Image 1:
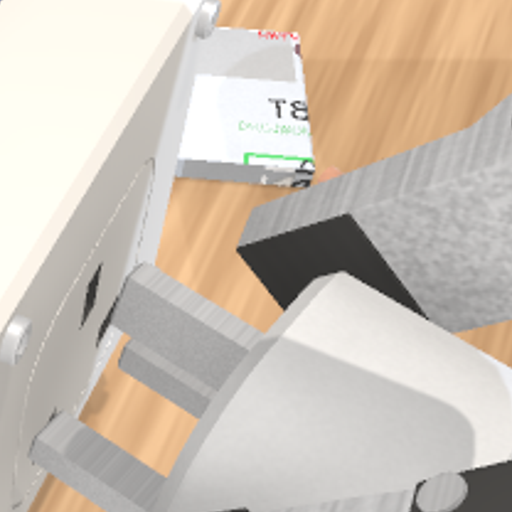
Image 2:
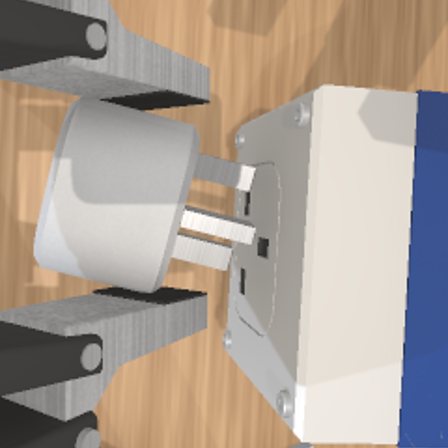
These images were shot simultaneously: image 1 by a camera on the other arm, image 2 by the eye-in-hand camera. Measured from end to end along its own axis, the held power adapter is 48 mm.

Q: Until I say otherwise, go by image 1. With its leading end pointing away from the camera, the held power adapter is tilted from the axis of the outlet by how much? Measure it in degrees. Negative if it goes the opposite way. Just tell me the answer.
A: +4

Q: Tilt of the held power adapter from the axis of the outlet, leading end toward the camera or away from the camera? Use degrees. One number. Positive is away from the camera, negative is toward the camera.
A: +4

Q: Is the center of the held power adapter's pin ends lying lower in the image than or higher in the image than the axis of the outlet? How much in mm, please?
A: Higher, 0.9 mm

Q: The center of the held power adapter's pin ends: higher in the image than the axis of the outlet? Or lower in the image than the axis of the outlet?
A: Higher

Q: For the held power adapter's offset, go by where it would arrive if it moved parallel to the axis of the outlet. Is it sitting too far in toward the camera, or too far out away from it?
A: Too far in toward the camera

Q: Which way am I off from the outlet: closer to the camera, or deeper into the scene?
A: Closer to the camera.

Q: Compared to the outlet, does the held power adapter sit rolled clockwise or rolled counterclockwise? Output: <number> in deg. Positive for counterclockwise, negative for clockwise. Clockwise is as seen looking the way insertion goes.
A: -10

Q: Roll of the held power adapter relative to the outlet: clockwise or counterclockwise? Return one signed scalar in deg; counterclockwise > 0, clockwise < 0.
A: -10

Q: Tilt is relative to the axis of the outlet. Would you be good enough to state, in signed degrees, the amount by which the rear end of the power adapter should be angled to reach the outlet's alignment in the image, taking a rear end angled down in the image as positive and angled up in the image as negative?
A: -10°

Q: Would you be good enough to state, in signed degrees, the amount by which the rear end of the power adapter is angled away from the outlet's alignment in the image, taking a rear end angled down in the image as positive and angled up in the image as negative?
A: +10°
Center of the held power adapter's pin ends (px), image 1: (108, 334)
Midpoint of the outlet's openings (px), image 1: (84, 332)
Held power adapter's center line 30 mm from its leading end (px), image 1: (322, 469)
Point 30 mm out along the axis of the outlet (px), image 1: (307, 421)
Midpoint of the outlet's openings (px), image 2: (254, 245)
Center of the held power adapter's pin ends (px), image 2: (247, 226)
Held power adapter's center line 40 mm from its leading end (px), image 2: (90, 186)
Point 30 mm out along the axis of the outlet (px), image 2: (140, 238)
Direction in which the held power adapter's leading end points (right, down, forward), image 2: [0.97, 0.25, 0.05]
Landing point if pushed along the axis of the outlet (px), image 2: (264, 227)
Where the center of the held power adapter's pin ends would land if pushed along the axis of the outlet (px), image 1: (76, 321)

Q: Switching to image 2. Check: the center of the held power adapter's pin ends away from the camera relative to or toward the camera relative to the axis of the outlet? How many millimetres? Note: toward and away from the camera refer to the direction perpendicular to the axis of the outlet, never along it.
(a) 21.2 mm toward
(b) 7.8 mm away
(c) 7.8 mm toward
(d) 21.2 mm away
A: c

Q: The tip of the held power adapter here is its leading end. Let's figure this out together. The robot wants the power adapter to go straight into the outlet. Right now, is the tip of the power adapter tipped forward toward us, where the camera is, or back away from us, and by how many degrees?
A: Forward toward us, 3 degrees.

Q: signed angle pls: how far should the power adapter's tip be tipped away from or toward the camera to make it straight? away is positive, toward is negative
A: +3°
